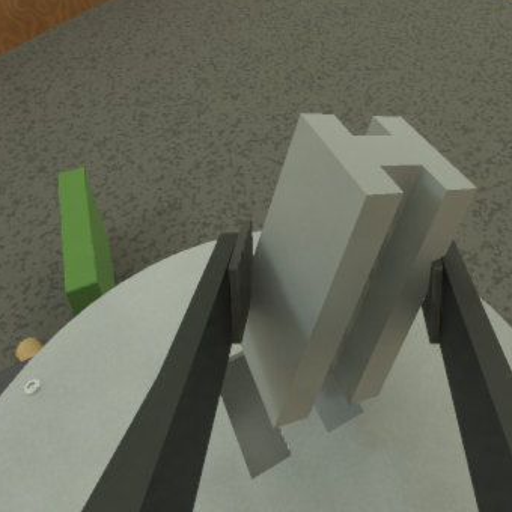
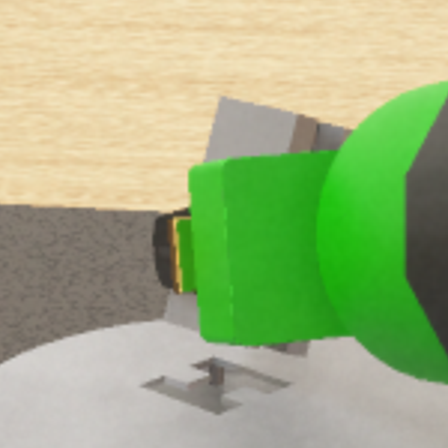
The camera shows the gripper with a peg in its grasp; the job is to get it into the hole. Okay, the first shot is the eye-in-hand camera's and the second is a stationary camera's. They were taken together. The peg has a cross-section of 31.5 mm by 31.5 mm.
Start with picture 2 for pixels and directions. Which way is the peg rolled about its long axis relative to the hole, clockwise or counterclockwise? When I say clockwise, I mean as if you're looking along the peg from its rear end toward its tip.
Clockwise
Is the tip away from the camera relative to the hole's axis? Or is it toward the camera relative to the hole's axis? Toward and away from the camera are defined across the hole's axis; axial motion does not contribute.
Away
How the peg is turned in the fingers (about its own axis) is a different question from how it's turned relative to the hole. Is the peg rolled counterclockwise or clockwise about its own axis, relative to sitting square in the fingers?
Counterclockwise
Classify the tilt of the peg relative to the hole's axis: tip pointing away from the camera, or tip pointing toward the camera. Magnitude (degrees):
Toward, 17 deg
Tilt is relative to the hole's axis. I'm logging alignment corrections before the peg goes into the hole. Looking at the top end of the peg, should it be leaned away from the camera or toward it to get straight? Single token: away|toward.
toward
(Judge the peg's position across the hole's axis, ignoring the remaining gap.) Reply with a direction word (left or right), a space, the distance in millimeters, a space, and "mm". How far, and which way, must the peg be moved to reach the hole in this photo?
left 5.5 mm
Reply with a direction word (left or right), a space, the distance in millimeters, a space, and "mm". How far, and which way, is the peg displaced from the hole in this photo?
right 5.5 mm
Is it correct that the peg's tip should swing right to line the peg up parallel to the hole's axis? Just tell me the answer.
Yes
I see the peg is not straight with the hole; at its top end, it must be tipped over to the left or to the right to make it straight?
It must be tipped to the left.
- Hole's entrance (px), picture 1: [284, 388]
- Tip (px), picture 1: [303, 358]
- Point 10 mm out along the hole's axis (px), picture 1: [282, 368]
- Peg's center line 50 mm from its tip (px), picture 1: [361, 212]
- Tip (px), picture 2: [234, 339]
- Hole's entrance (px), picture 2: [216, 384]
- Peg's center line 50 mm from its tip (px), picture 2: [276, 175]
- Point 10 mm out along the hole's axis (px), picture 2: [216, 353]
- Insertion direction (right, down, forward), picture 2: [0.01, 0.91, 0.42]
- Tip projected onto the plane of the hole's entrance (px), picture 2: [234, 381]
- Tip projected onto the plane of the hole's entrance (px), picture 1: [305, 385]
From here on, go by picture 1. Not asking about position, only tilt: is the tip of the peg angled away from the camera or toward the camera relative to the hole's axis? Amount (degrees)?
Toward, 8 deg
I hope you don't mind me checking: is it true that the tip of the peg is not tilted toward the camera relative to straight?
No
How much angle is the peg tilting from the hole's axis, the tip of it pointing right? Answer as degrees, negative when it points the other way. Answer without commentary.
-20
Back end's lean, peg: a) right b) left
a
